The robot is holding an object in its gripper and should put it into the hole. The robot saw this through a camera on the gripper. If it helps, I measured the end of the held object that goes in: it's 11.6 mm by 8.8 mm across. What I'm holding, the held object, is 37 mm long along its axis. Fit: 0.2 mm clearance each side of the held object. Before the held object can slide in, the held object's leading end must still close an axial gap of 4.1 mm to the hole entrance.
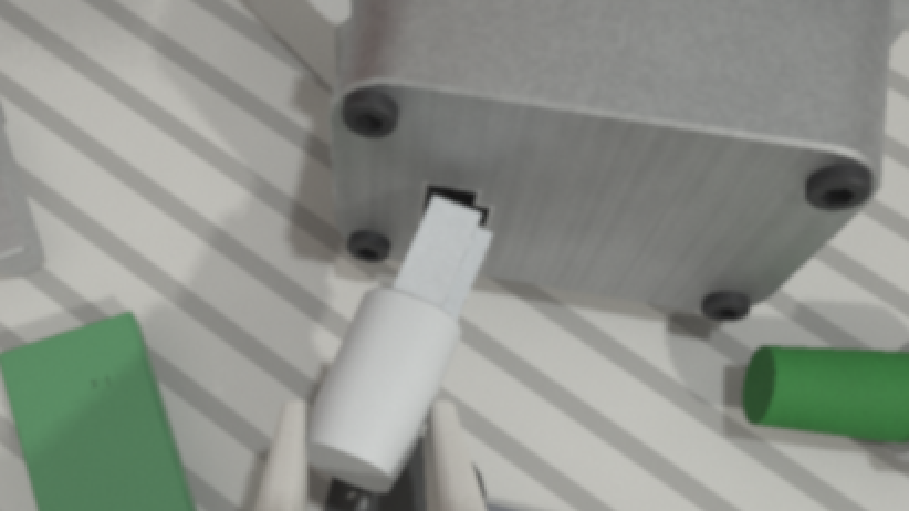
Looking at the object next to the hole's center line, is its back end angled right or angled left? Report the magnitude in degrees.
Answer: 12 degrees left
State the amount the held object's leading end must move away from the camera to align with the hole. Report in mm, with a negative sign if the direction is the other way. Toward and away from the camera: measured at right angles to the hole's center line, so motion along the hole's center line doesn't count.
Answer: 3.2
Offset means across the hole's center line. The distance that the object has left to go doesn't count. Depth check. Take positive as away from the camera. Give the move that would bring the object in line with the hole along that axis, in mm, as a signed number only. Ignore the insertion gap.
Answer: +3.2
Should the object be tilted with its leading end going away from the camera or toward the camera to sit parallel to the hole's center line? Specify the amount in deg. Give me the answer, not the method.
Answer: 3 degrees toward
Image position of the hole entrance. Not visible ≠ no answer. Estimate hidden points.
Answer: [447, 210]
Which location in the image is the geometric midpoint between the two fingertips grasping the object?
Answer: [366, 421]
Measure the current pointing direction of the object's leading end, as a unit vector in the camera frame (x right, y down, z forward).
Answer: [0.39, -0.88, 0.26]
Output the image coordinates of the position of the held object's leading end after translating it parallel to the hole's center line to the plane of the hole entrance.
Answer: [457, 199]
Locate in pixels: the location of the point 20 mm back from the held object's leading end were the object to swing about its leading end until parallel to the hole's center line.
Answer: [426, 364]
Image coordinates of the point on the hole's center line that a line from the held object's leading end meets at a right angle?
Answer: [443, 237]
